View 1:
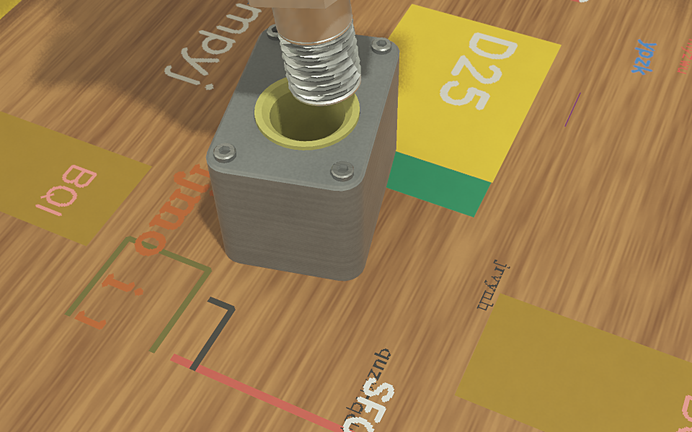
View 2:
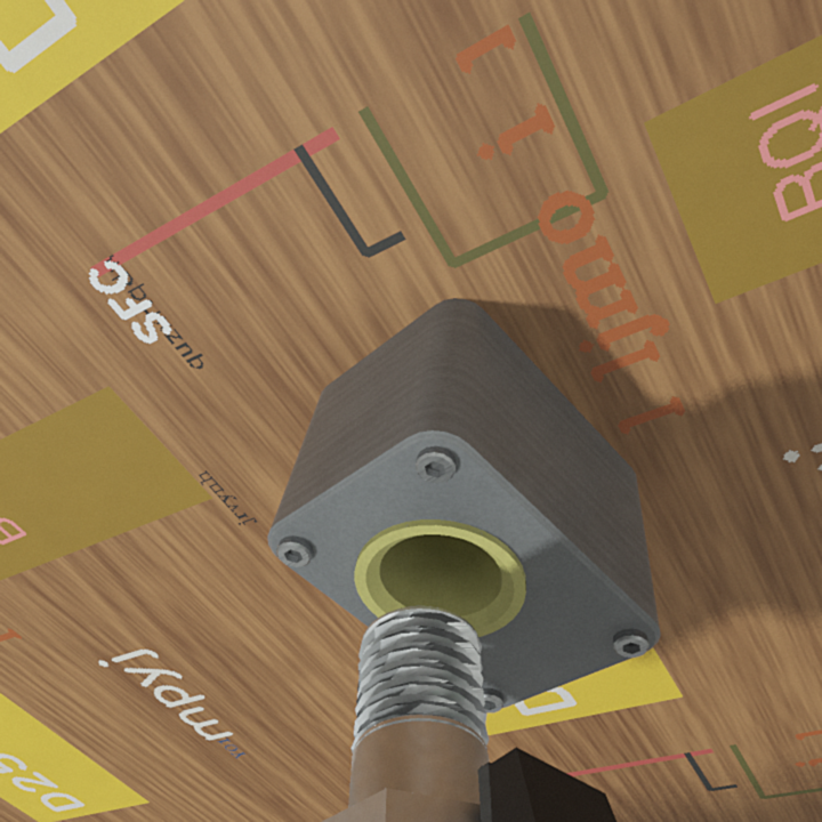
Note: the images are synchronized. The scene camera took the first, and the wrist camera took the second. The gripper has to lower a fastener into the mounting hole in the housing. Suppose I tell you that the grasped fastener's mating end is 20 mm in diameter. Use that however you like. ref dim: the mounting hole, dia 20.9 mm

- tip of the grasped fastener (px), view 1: [325, 84]
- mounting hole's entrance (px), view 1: [307, 108]
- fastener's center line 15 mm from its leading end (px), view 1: [317, 37]
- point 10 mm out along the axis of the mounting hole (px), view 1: [305, 81]
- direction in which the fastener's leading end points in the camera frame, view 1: [0.13, 0.68, 0.72]
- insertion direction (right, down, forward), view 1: [0.02, 0.64, 0.77]
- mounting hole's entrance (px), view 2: [439, 586]
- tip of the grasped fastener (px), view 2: [420, 643]
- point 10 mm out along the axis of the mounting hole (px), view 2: [433, 636]
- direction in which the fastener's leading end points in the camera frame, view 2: [0.00, -0.57, 0.82]
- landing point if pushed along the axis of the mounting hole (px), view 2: [426, 605]
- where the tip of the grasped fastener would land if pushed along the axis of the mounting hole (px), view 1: [326, 105]

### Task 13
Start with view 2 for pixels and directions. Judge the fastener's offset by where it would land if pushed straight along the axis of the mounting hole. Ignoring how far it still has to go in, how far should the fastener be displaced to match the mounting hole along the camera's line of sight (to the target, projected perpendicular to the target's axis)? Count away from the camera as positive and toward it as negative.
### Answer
-5 mm

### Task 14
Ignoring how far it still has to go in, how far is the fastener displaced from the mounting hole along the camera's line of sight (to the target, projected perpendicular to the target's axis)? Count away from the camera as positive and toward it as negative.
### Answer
+5 mm

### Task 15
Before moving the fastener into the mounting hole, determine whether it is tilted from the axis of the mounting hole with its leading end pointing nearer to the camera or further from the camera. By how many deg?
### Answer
3° further

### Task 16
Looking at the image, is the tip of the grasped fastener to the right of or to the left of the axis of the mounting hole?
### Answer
left

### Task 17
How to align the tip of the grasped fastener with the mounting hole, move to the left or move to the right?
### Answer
right

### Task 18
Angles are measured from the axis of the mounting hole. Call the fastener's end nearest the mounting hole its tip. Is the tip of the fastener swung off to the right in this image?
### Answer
No.

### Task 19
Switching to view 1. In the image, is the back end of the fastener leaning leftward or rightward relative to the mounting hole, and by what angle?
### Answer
Leftward, 6°

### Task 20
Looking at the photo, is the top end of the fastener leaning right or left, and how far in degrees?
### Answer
Left, 6°
